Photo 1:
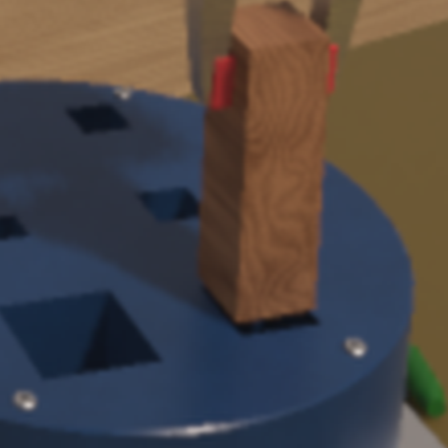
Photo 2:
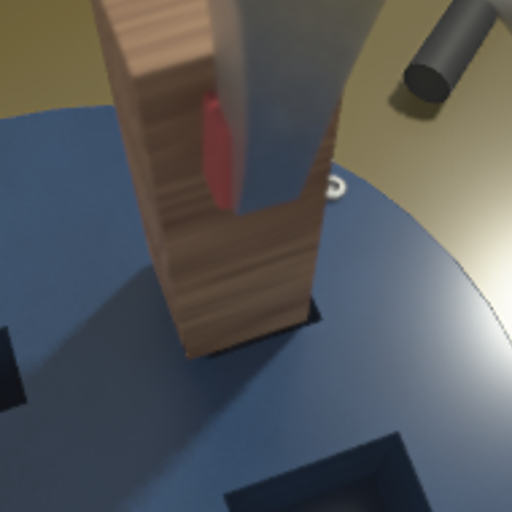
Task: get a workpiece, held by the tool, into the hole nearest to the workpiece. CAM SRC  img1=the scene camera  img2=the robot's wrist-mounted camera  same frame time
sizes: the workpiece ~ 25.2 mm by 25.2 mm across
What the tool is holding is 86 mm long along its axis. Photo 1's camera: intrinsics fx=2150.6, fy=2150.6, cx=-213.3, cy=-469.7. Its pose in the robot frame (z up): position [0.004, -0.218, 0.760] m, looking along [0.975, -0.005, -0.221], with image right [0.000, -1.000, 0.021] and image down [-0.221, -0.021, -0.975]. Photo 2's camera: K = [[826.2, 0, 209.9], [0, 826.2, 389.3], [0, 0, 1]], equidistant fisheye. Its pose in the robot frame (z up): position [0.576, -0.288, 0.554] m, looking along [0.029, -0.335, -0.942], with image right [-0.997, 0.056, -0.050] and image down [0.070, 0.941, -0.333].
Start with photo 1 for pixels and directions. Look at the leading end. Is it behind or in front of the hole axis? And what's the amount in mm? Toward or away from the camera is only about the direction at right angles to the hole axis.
2.7 mm behind
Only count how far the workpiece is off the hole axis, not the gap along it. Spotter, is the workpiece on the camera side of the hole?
No
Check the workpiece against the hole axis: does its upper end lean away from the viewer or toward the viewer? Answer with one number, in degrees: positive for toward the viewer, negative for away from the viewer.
1
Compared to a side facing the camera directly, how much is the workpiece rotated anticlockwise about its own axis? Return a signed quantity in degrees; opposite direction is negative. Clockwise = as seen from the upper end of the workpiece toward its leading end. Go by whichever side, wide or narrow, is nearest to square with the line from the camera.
30
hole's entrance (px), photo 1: [259, 305]
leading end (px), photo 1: [255, 291]
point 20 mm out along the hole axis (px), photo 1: [264, 244]
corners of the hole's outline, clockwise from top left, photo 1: [199, 287], [278, 275], [321, 324], [240, 336]
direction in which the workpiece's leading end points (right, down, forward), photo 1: [0.00, 0.97, 0.23]
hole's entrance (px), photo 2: [241, 286]
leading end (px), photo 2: [226, 286]
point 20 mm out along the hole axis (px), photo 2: [239, 238]
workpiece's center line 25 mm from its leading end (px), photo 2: [223, 226]
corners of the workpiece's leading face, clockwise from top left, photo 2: [149, 254], [262, 217], [306, 319], [188, 360]
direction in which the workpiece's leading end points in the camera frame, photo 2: [0.04, 0.31, 0.95]
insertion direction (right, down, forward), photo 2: [0.05, 0.33, 0.94]
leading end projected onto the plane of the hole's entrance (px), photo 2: [227, 291]
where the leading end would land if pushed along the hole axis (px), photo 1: [254, 299]
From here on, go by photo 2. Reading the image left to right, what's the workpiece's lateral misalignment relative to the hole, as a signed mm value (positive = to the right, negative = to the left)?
-3.0 mm
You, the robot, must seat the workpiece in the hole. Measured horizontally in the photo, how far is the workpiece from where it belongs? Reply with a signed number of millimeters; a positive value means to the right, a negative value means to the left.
-3.0 mm
